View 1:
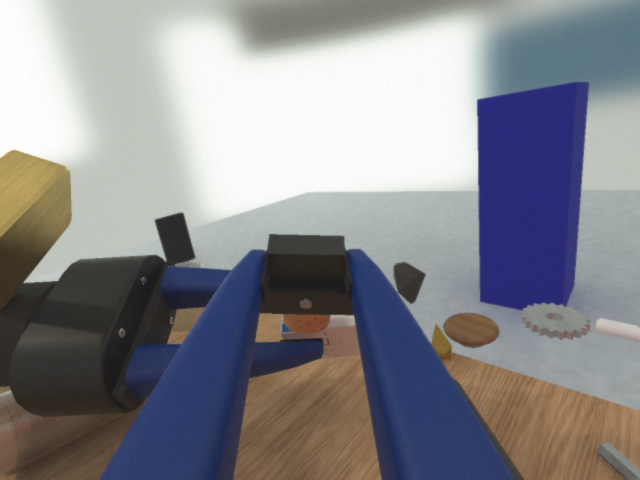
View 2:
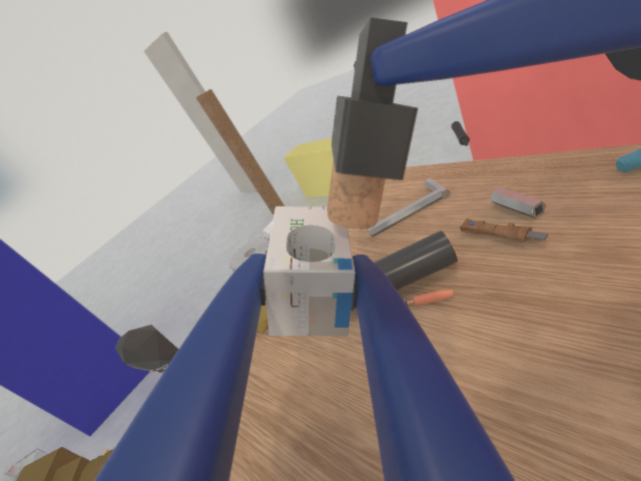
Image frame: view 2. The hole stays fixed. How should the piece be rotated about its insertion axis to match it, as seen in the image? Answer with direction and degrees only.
counterclockwise 2.1 degrees
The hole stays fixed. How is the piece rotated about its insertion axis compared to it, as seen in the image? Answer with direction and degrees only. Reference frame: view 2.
clockwise 2.1 degrees
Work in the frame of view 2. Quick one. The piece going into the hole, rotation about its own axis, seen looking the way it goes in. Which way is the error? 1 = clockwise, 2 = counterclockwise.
1
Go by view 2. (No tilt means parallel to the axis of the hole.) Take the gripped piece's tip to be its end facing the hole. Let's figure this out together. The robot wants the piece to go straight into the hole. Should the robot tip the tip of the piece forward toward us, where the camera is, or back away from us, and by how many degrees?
Back away from us, 10.8 degrees.
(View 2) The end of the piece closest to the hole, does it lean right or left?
It leans left.
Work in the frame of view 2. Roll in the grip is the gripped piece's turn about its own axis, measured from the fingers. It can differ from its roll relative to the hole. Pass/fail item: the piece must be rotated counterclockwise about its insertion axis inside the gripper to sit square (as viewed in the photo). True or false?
True
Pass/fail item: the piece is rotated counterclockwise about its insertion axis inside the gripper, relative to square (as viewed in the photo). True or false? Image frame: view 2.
False
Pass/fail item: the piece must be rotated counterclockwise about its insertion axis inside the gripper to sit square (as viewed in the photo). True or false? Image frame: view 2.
True
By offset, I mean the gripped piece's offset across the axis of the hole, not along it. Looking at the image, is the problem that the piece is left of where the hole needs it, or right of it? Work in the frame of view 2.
It's right of it.
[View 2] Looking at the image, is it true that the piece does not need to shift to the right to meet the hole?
Yes
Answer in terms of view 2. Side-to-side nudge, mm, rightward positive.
-14 mm
